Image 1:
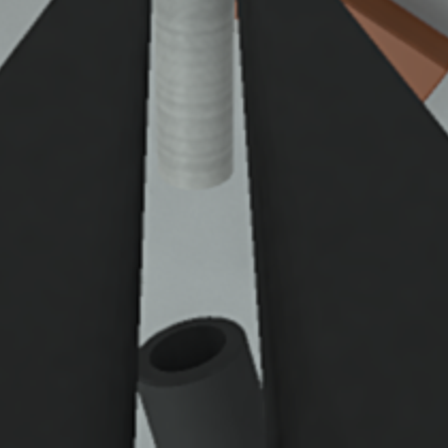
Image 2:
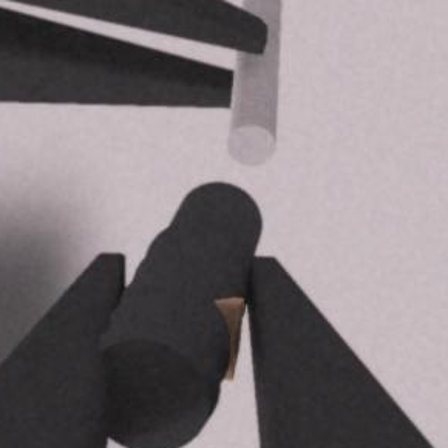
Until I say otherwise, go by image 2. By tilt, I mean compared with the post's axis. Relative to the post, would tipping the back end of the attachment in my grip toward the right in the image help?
Yes
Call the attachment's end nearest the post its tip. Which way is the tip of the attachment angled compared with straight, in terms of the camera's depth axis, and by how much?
Away from the camera, 16°
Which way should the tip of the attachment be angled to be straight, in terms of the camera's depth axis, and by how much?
Toward the camera, 16°
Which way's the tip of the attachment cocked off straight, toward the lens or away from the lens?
Away
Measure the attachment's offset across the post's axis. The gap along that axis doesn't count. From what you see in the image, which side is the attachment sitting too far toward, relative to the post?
The left
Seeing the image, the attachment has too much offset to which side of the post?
The left
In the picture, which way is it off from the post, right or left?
left
